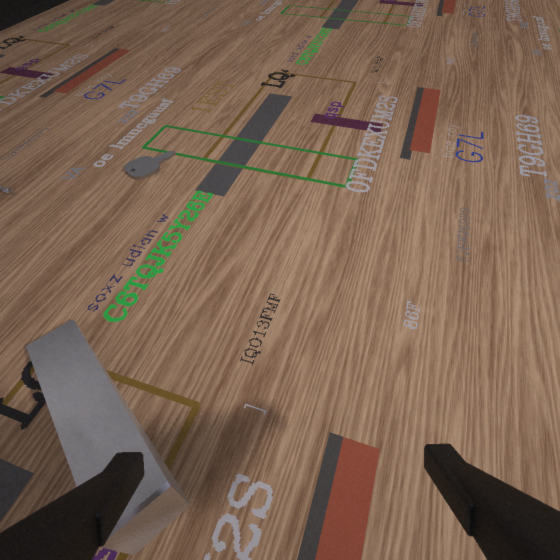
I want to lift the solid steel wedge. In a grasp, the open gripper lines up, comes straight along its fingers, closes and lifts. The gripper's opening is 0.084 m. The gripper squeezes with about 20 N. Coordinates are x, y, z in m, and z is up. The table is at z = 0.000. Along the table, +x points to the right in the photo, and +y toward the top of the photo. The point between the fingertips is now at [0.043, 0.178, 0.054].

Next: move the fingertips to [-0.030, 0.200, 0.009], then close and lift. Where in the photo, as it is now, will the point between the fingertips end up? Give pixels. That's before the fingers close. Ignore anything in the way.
[113, 433]

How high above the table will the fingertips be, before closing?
0.009 m

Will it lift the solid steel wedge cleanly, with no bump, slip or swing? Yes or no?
Yes

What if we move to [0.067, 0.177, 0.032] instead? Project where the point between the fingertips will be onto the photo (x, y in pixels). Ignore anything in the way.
[352, 480]

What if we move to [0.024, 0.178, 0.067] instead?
[214, 448]

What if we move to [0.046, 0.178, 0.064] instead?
[294, 451]

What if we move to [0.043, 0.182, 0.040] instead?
[284, 459]
